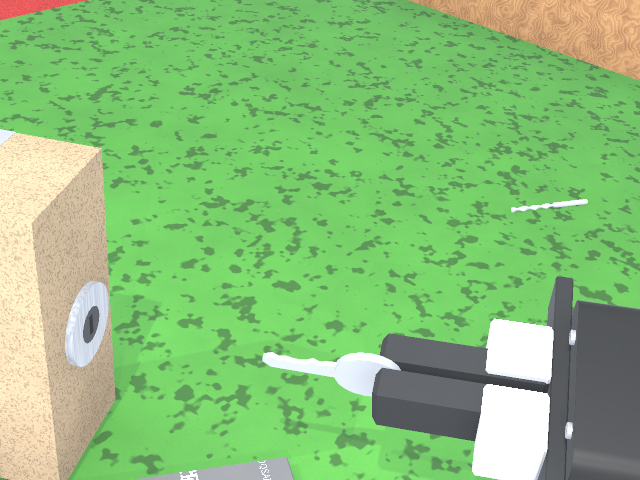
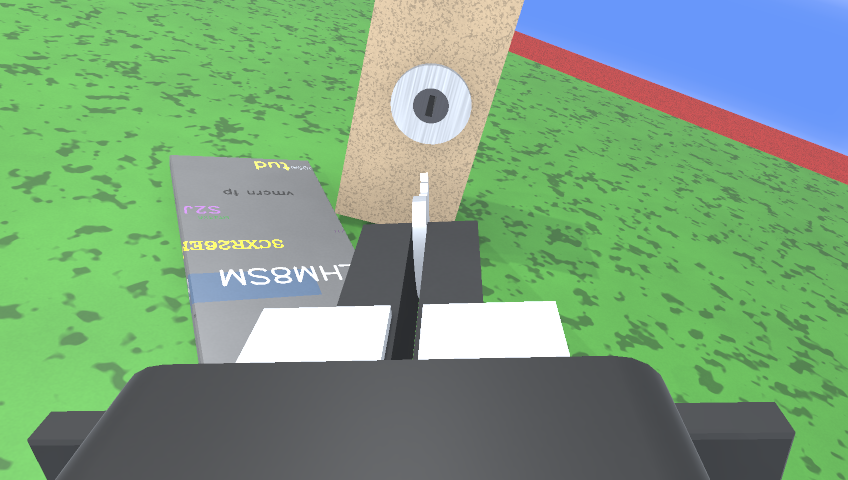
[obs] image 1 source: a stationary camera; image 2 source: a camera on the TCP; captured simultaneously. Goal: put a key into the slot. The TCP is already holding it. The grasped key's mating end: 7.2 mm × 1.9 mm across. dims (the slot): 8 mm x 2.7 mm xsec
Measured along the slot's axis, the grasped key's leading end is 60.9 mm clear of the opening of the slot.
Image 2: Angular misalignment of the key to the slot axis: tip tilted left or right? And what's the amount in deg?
3 degrees left
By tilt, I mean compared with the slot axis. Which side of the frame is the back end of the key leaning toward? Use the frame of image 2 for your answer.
Right
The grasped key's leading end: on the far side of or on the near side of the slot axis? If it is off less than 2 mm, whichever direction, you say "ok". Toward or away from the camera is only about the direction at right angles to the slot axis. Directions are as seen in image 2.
ok
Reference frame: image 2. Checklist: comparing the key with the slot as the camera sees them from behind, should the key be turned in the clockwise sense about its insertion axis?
Yes
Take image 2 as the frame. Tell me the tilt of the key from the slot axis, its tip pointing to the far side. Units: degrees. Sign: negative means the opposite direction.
0
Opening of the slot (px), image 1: [91, 324]
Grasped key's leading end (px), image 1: [263, 357]
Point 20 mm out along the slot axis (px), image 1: [146, 335]
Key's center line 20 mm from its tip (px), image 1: [321, 367]
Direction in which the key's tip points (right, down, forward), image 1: [-0.98, -0.16, 0.08]
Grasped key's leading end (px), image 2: [424, 177]
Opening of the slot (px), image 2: [430, 106]
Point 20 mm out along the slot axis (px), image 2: [427, 124]
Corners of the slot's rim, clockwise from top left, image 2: [429, 94], [437, 96], [431, 117], [424, 115]
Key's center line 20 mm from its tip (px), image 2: [423, 212]
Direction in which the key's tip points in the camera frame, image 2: [0.01, -0.52, 0.85]
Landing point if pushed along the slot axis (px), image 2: [435, 108]
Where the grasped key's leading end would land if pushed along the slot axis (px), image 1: [93, 322]
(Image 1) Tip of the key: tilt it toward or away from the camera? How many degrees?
Away, 2°
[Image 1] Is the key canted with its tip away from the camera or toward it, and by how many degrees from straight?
Tip toward the camera, 2°
